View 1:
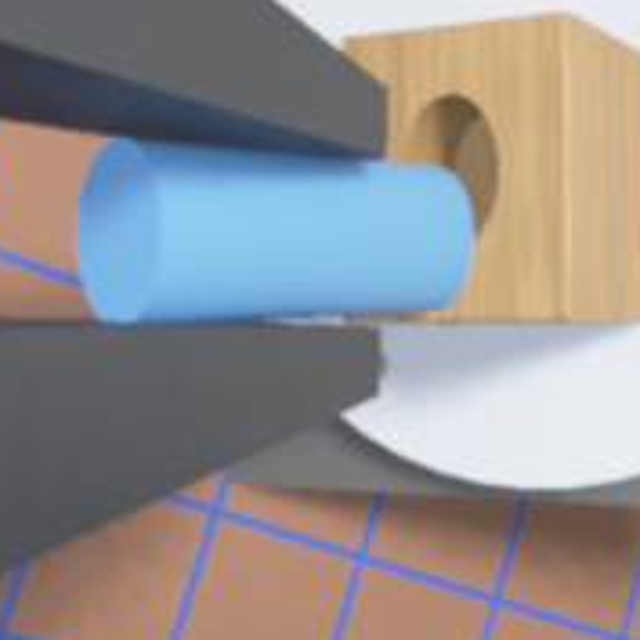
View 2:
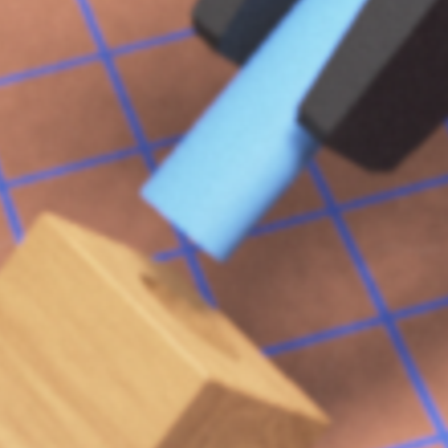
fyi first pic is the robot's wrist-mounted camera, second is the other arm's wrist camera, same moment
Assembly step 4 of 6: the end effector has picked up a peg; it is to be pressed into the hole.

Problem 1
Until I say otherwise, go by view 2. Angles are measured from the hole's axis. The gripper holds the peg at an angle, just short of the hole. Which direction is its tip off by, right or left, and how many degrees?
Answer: Left, 3 degrees

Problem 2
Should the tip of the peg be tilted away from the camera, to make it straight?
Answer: Yes

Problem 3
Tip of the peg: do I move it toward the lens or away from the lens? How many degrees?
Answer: Away from the lens, 8°

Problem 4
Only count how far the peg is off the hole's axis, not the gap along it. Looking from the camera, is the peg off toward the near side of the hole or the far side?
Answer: Far side

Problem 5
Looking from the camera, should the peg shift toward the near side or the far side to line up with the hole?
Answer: Near side

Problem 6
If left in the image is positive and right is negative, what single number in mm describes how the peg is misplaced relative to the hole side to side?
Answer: +6.4 mm
